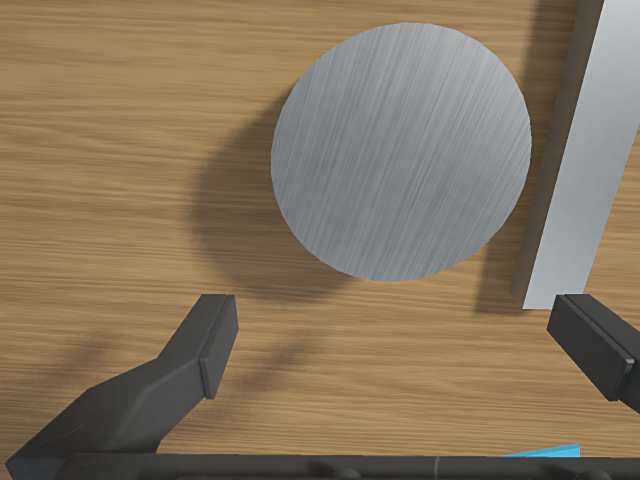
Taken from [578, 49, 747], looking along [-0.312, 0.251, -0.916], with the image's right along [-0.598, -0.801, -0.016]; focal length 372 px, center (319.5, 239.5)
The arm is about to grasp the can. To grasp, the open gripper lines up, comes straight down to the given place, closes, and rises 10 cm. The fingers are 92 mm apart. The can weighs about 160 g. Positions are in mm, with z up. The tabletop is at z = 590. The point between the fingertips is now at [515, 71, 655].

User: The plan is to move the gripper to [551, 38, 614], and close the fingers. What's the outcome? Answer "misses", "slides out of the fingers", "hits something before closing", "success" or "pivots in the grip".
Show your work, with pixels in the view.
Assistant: Open fingertips: [264, 127] and [533, 125]
Their height above the table: 24 mm
Way in: clear.
The fingers overlap it by 11 mm from their tips.
Width at the pads: 82 mm
Once gripped, the pads press on it about 10° from head-on.
Weight: about 160 g
Center of mass: [390, 159], 13 mm horizontally from the middle of where it's gripped
The pads can hold that.
Answer: success

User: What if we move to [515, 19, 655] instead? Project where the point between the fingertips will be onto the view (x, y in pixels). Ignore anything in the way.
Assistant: [561, 213]

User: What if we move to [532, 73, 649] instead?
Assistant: [353, 265]

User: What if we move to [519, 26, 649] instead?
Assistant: [517, 209]

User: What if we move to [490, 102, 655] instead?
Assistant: [354, 408]

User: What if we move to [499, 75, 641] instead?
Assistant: [400, 326]

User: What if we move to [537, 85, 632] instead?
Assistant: [311, 249]

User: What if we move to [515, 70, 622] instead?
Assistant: [379, 261]
